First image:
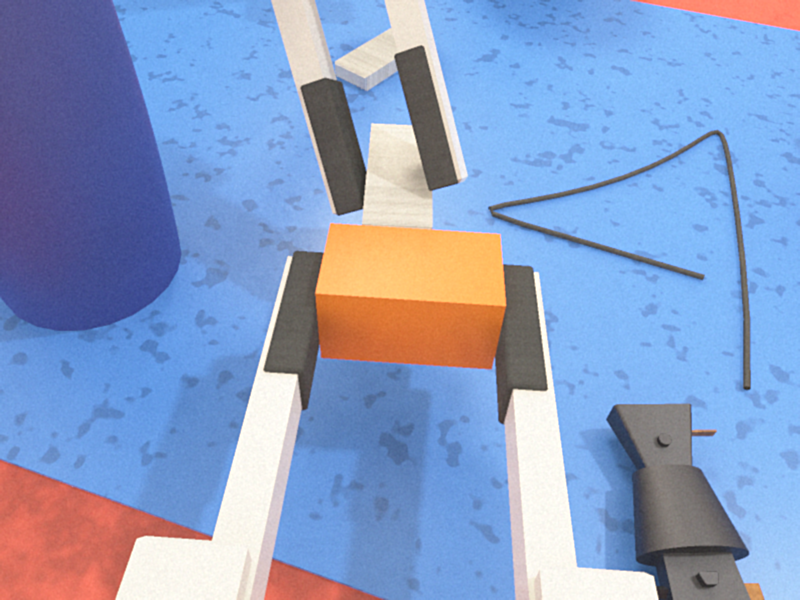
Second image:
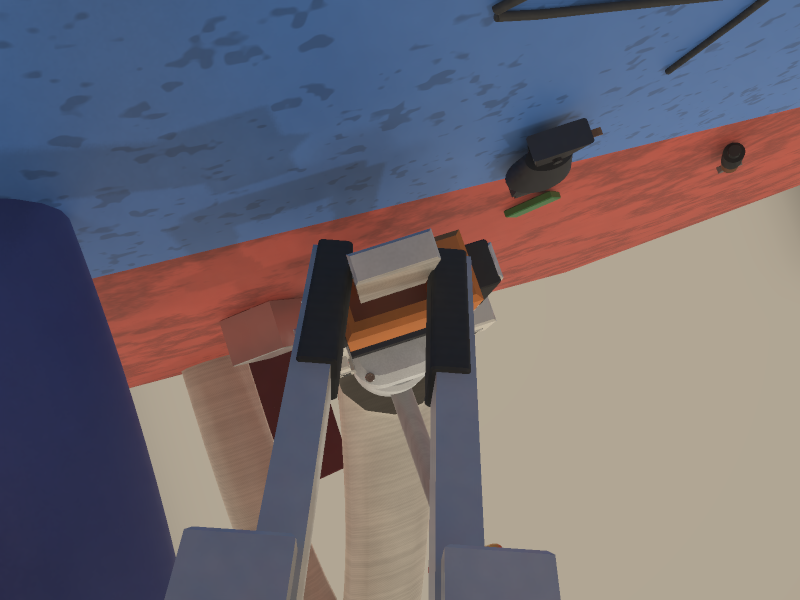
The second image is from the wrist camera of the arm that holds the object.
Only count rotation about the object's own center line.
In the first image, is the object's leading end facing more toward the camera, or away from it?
Toward
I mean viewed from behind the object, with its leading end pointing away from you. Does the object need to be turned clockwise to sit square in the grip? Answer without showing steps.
Yes
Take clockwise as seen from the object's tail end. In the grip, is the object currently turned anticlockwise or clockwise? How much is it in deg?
Anticlockwise, 22°
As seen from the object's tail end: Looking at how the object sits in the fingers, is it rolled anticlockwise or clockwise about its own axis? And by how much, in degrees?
Anticlockwise, 22°
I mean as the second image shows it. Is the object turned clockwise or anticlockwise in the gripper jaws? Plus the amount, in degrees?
Anticlockwise, 22°
